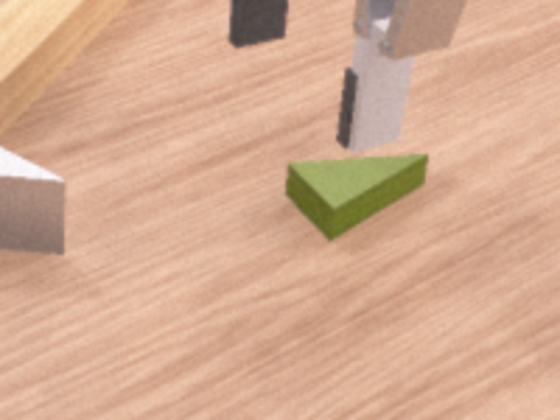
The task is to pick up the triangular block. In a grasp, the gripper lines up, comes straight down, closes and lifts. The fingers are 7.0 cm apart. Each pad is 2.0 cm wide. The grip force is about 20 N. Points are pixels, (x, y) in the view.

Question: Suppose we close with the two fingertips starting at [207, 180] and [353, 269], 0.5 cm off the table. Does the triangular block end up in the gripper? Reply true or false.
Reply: false
